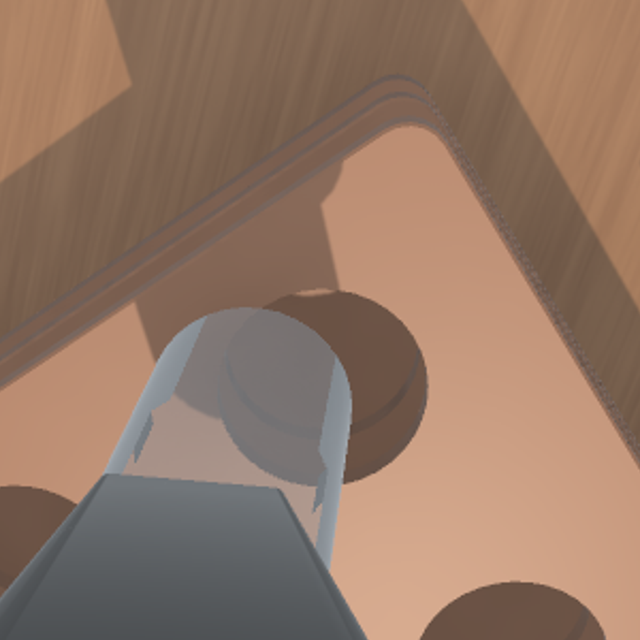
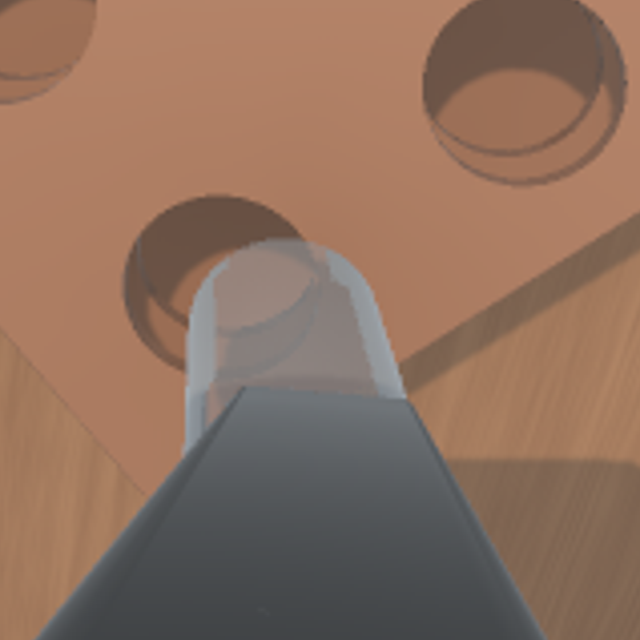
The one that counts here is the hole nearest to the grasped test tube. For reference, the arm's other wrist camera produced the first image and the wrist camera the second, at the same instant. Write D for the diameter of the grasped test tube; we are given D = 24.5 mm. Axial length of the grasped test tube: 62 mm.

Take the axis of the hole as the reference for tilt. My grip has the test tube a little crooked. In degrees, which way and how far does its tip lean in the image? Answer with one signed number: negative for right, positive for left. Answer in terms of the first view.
-4°
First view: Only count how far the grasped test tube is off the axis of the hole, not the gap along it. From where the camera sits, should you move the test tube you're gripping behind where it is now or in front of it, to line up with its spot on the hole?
Behind
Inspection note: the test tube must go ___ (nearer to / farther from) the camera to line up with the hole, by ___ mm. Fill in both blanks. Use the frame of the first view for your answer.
Farther from, 1.7 mm
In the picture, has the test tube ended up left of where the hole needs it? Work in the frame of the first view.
Yes
